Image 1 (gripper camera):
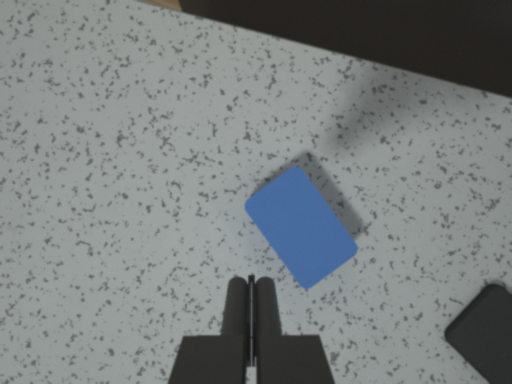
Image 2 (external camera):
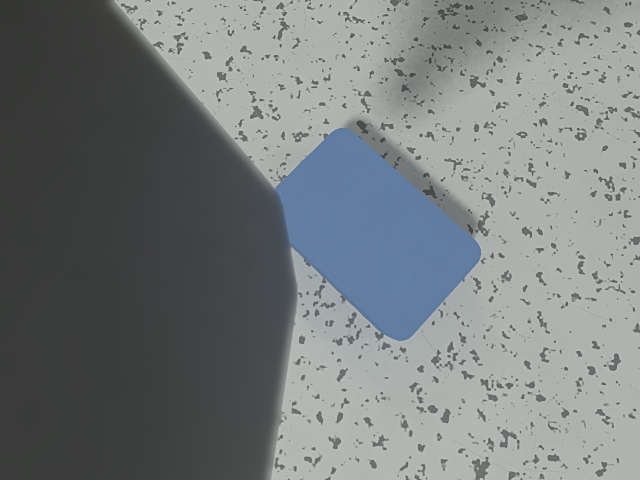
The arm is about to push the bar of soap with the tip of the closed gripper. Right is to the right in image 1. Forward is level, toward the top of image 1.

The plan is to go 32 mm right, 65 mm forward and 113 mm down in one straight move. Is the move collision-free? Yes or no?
Yes
